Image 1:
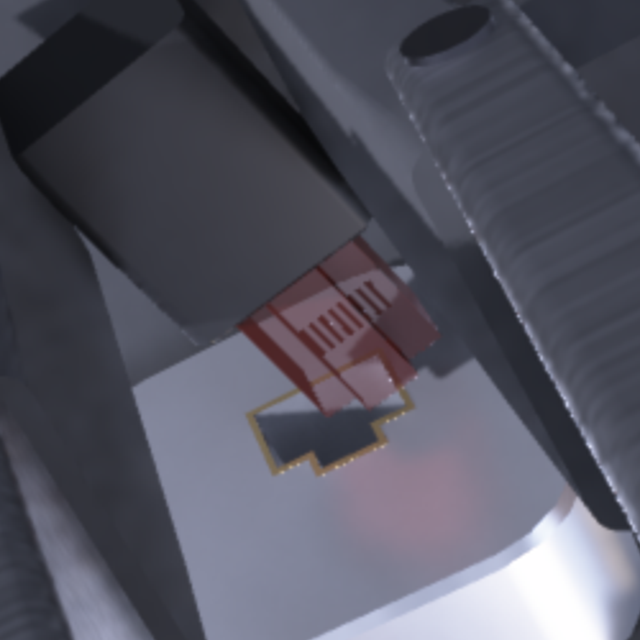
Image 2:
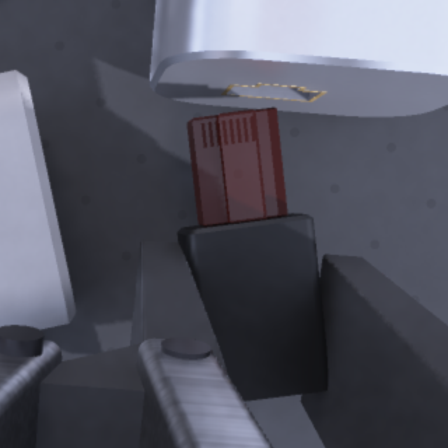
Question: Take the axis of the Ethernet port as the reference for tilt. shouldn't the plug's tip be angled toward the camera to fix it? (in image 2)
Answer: no
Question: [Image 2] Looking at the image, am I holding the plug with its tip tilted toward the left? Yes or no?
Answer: Yes
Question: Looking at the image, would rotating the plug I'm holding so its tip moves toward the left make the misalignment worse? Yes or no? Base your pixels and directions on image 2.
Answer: Yes
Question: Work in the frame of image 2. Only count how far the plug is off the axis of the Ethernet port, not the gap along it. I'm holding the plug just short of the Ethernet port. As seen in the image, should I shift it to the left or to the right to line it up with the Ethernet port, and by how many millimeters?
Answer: To the right, 5.5 mm
